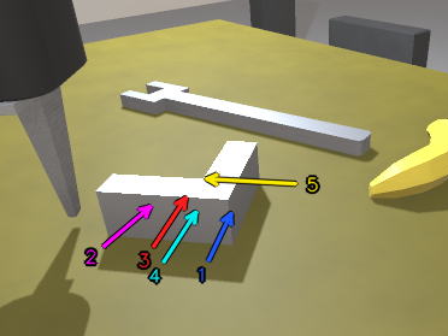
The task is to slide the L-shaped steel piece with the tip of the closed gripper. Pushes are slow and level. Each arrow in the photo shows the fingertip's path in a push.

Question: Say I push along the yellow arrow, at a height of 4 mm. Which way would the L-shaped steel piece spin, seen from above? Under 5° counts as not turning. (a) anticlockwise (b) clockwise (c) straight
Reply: a
